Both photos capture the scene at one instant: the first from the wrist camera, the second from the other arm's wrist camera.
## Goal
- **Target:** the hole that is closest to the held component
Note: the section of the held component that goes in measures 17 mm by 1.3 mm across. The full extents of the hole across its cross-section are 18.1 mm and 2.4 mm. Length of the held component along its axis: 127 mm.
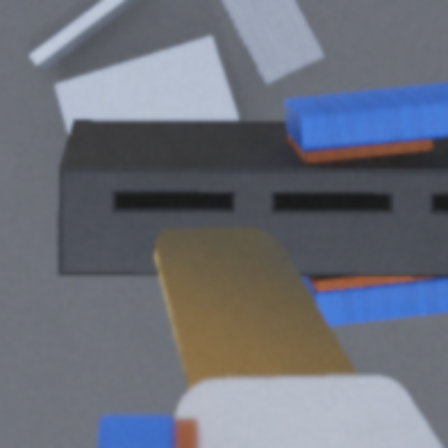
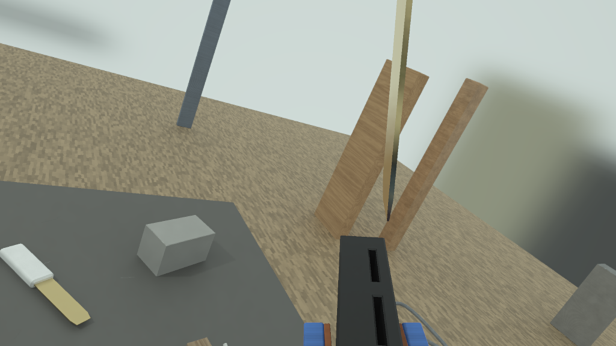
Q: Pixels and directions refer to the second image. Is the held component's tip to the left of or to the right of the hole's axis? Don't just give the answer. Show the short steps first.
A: Leading end at (385, 209), hole at (373, 264)
Gap along the axis ≈ 23.0 mm
Pushed straight in, it lands at (379, 272)
Its miss has a component of 6.7 px to the right
Scale that way ≈ 3.11 px/mm
Offset = 6.7 / 3.11 = 2.2 mm
Answer: Right
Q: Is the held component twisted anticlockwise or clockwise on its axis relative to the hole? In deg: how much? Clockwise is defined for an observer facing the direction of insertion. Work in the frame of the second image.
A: 0°
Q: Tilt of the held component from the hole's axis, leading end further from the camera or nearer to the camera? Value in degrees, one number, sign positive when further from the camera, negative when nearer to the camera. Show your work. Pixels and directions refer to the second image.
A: If it were straight, the held component would be seen about 64° from end-on
It's seen about 60° from end-on
Its rear end leans 64 - 60 = 4° nearer to the camera, so its leading end points further from the camera
Answer: 4
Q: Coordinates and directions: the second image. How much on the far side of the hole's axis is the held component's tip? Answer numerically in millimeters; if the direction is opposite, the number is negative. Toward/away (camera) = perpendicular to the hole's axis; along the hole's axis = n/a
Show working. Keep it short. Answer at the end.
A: The second image: leading end at (385, 209), hole at (373, 264)
The first image: leading end at (210, 230), hole at (173, 202)
Let g be the gap along the axis, d the offset away from the second image's camera, and s the offset to the right in the second image
s ≈ 2.2 mm
In the second image it looks 16.4 mm out along the axis: 0.82 g + 0.57 d - 0.01 s = 16.4
In the first image it looks 4.8 mm across the axis (right is positive): -0.98 d + 0.2 s = 4.8
Solving: g = 23.1 mm, d = -4.4 mm
Answer: -4.4
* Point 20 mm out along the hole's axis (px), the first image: (176, 235)
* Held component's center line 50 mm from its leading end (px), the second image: (401, 31)
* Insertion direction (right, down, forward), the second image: [-0.01, 0.93, 0.37]
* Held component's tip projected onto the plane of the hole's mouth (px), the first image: (204, 191)
